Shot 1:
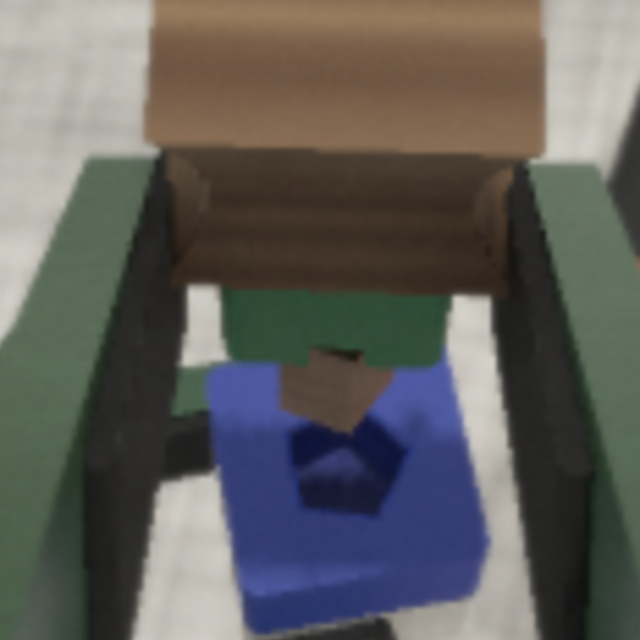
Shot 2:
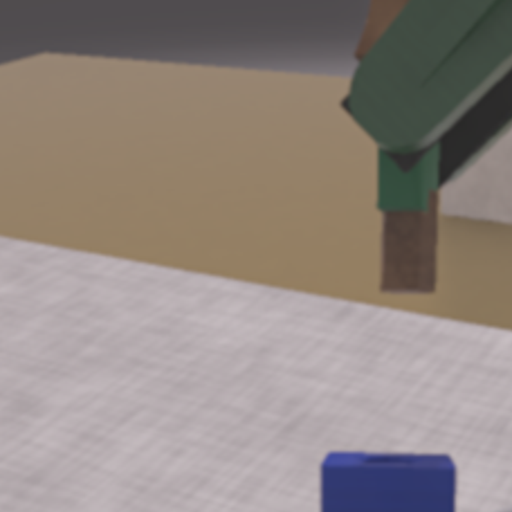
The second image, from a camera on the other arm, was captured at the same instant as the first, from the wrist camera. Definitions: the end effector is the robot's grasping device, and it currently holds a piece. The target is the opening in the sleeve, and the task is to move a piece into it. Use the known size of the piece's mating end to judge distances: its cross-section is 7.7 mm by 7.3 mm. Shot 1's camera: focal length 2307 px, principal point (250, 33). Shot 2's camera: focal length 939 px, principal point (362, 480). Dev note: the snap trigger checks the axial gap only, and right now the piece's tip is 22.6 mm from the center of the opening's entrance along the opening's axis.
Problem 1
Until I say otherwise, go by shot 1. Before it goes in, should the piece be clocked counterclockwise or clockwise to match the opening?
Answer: counterclockwise

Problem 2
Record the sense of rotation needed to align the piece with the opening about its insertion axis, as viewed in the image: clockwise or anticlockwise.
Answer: anticlockwise

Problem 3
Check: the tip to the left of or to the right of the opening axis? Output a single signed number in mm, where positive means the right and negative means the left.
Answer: -1.3

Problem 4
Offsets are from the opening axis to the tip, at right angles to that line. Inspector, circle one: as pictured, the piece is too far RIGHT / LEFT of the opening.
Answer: Left

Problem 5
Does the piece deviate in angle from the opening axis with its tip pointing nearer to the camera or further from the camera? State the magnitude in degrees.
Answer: 0.0 degrees

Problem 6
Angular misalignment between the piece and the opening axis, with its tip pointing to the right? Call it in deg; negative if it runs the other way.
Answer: 0.0

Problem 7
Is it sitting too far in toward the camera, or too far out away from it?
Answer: Too far in toward the camera

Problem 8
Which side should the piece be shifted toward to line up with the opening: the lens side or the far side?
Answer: the far side
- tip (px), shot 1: (331, 378)
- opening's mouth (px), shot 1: (345, 459)
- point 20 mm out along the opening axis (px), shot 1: (352, 363)
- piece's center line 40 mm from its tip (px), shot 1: (344, 97)
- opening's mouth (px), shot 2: (388, 459)
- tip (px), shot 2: (405, 292)
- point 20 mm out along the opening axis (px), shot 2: (392, 312)
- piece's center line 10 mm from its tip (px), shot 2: (407, 215)
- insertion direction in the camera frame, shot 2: [-0.02, 0.99, 0.13]
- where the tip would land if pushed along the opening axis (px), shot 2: (401, 461)
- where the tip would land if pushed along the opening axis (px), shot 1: (326, 486)

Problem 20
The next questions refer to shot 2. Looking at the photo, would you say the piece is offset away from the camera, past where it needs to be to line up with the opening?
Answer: No

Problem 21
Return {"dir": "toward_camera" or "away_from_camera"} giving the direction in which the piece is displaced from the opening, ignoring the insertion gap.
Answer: {"dir": "toward_camera"}
